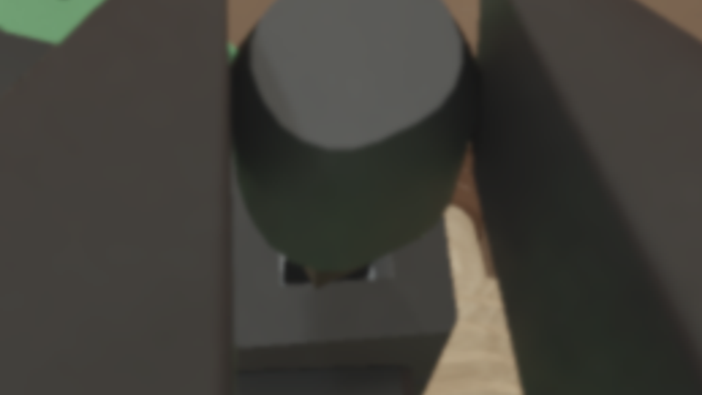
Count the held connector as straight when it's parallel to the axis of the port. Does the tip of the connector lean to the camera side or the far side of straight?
It leans to the far side, by 6.1°.

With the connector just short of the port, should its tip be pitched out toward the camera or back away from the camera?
Out toward the camera

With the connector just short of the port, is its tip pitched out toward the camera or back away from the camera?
Back away from the camera

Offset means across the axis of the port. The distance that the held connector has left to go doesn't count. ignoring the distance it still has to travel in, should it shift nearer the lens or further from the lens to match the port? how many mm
further from the lens, 2.4 mm

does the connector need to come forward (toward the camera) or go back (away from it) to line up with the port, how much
back, 2.4 mm

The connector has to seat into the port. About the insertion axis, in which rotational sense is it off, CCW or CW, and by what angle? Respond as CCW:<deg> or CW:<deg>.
CCW:21.5

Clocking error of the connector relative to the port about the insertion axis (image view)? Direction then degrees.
CCW 21.5 deg

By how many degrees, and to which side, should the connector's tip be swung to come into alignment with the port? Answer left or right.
1.9 degrees, left

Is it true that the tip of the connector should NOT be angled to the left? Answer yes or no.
no

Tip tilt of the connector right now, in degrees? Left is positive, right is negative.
-1.9°
